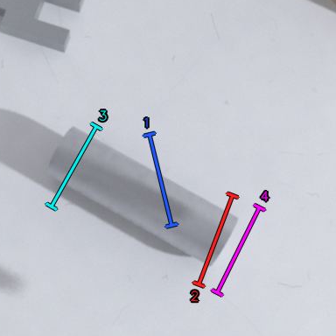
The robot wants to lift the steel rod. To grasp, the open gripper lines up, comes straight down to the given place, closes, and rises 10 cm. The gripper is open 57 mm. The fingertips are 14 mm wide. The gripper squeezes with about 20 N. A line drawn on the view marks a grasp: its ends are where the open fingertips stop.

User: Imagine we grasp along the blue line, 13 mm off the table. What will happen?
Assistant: A finger hits the steel rod on the way in.
